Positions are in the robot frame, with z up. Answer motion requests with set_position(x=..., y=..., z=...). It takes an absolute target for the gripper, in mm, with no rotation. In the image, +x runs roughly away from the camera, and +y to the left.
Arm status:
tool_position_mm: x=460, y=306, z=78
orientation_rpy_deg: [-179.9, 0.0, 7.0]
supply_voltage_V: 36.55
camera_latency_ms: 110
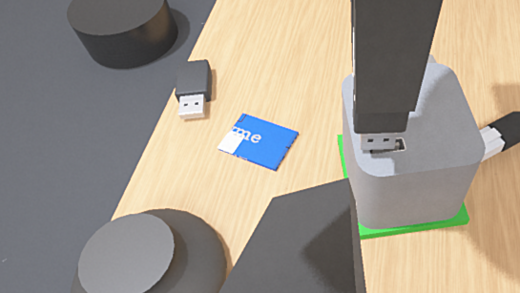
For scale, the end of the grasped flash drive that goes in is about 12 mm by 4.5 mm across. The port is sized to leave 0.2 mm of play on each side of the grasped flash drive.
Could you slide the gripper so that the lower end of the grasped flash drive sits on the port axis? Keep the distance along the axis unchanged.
set_position(x=461, y=302, z=78)
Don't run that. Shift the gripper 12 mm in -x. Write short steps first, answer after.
Now at x=460, y=306, z=78
Move by x=-12, y=0, z=0
x: 460 - 12 = 448
y: 306 + 0 = 306
z: 78 + 0 = 78
=> set_position(x=448, y=306, z=78)
